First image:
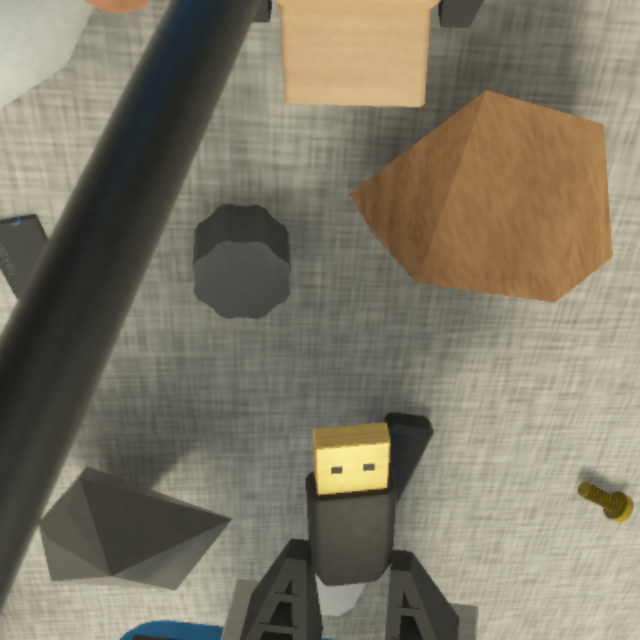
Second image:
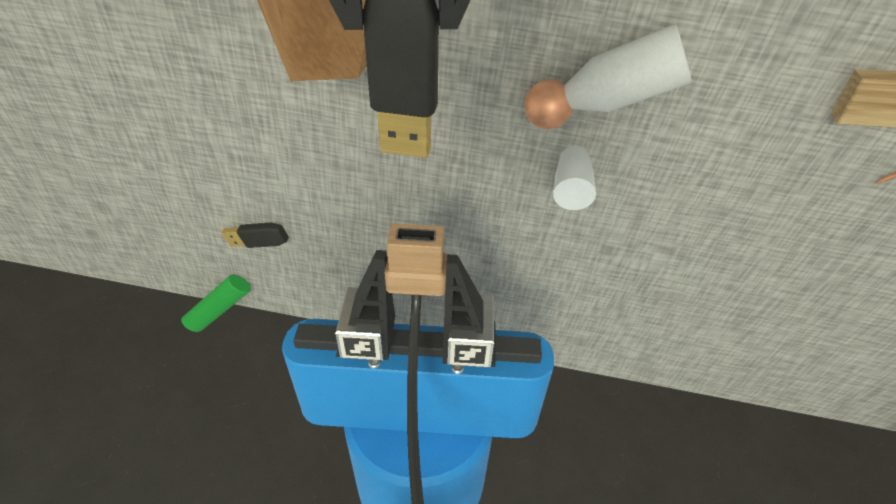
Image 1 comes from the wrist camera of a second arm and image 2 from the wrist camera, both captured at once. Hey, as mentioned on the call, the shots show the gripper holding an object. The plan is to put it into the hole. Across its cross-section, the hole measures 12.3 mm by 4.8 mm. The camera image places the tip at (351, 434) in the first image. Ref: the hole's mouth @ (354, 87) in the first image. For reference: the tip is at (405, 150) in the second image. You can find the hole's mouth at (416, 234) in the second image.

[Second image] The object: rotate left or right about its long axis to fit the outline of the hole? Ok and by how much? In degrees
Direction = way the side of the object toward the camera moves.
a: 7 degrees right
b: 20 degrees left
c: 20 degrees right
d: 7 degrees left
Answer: a
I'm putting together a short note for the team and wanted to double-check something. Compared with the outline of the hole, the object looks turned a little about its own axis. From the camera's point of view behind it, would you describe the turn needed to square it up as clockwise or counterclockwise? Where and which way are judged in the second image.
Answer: Counterclockwise
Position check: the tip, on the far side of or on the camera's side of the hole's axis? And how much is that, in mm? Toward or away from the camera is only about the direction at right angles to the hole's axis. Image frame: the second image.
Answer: 20 mm to the camera's side
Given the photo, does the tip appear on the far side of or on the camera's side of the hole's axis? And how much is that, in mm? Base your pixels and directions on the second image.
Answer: 20 mm to the camera's side
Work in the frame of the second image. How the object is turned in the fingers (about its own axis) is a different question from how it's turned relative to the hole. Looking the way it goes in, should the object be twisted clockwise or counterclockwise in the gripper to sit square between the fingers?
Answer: It should be twisted counterclockwise in the gripper.
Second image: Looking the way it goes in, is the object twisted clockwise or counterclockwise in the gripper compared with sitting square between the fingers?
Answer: It's twisted clockwise in the gripper.
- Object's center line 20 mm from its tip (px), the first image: (351, 510)
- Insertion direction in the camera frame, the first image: [0.04, -0.69, -0.72]
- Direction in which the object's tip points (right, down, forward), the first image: [0.04, -0.69, -0.72]
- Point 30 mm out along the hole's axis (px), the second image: (414, 161)
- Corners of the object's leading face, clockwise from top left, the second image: (384, 142), (431, 148), (427, 158), (379, 152)
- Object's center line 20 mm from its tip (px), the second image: (403, 75)
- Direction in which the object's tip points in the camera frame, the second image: [-0.03, 0.71, 0.71]
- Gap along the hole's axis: 48 mm
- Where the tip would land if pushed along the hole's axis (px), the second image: (410, 280)
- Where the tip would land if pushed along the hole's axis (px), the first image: (352, 168)
